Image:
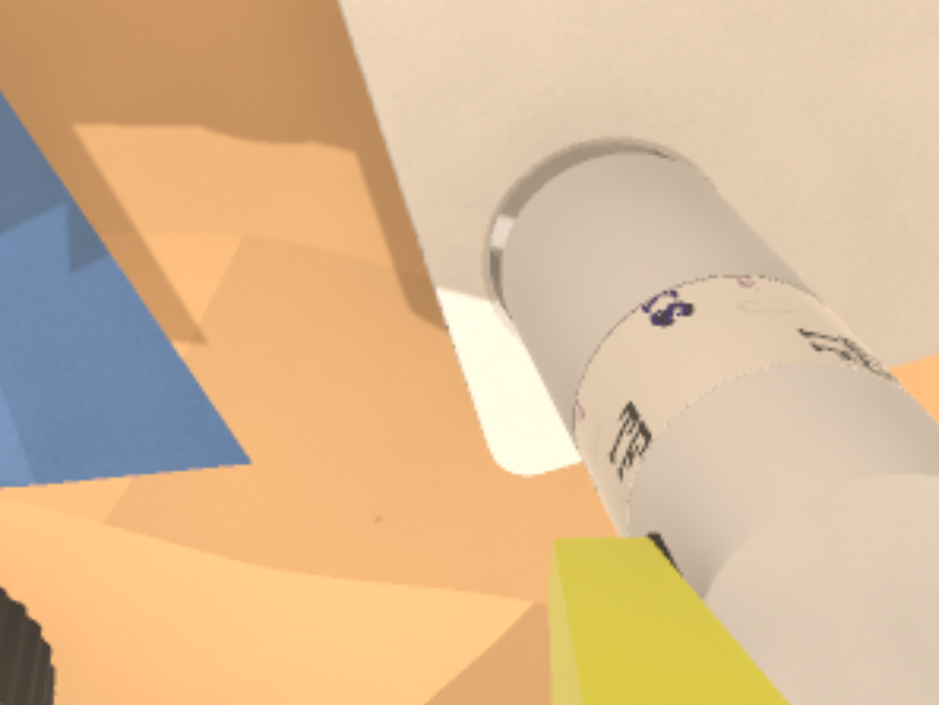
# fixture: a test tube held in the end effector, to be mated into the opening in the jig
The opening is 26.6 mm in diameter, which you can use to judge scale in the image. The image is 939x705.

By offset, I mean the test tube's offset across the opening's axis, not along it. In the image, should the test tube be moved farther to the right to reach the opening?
Yes
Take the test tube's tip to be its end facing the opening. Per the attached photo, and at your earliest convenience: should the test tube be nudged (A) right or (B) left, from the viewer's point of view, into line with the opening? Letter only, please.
A
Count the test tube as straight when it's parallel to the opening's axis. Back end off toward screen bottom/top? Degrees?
Toward screen bottom, 2°
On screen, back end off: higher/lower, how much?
Lower, 2°
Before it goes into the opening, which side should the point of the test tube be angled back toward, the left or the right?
It should be angled back toward the right.
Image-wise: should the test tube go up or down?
Down
